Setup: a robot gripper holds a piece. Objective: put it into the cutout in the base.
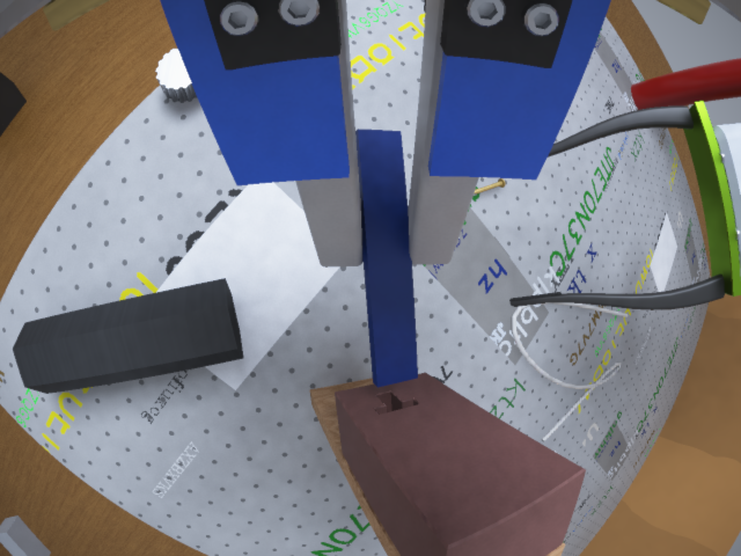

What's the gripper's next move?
It's lined up and straight, so guide it straight in.
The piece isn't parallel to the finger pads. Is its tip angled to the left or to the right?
Right
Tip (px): (389, 375)
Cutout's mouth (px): (391, 400)
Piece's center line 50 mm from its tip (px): (378, 216)
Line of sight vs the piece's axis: 68°
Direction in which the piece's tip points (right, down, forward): [0.08, 0.99, 0.10]
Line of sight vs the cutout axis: 63°
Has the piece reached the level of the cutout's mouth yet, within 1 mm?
No
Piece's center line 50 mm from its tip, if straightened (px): (378, 216)
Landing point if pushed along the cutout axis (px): (391, 400)
